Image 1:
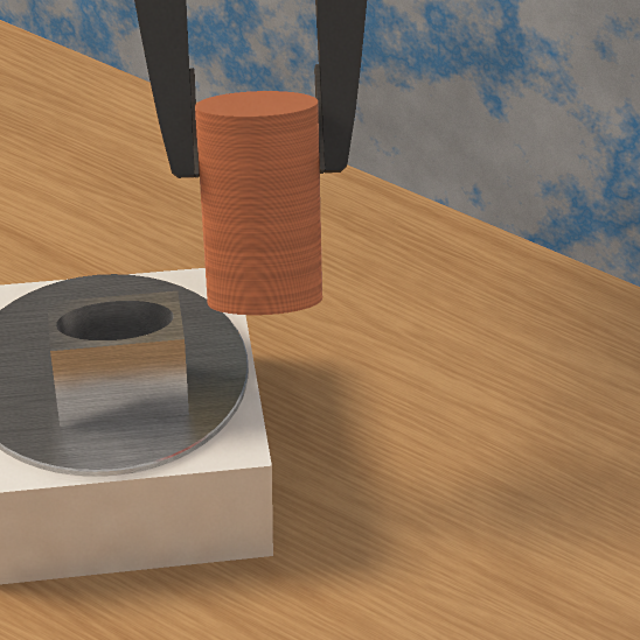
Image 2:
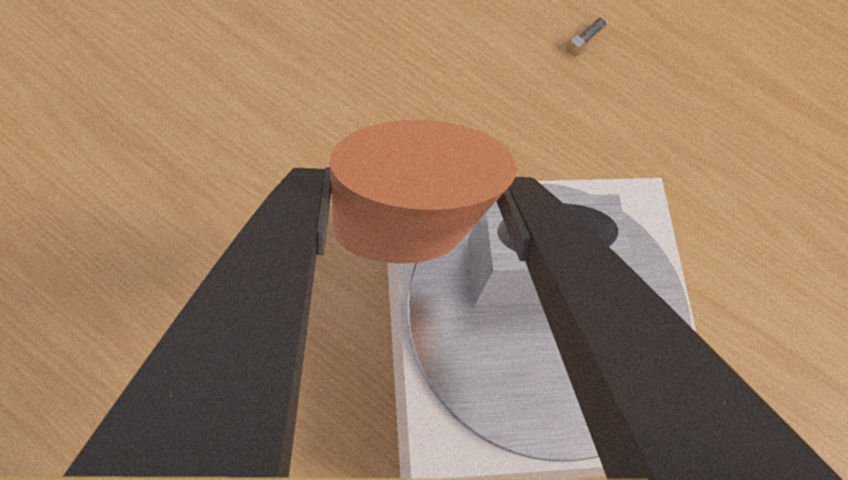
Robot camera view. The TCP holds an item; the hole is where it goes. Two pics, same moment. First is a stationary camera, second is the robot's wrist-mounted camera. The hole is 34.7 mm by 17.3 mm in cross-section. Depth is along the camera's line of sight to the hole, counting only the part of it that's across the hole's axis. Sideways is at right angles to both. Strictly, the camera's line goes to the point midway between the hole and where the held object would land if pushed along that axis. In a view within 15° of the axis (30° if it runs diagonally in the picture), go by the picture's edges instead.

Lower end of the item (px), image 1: [265, 300]
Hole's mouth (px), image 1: [115, 320]
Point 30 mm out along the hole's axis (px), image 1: [107, 242]
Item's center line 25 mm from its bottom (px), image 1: [261, 226]
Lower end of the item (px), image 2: [397, 231]
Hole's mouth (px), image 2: [558, 231]
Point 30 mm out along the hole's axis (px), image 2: [591, 181]
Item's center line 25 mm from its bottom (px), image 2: [406, 211]
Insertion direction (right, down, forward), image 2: [-0.09, 0.39, 0.92]
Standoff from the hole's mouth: 2.8 mm
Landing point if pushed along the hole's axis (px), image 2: [397, 236]
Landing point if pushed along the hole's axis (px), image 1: [265, 307]
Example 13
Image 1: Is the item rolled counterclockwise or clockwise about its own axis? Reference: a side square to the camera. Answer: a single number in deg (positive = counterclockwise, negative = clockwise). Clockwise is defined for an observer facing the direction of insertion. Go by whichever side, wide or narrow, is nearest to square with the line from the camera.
1
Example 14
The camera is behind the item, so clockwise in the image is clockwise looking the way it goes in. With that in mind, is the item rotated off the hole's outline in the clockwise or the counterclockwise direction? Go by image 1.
It's rotated off in the clockwise direction.
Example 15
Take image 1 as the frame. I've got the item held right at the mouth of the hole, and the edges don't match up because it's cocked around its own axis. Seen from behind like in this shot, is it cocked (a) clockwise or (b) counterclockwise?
a
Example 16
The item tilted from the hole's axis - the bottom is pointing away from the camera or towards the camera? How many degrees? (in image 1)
12° towards
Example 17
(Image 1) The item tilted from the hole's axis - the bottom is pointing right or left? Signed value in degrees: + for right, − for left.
1
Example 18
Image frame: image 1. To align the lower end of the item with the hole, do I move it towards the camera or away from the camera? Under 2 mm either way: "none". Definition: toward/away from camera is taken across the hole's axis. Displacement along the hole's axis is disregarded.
Towards
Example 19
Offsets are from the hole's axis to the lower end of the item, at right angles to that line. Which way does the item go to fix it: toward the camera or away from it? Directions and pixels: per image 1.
Toward the camera, 2.5 mm.
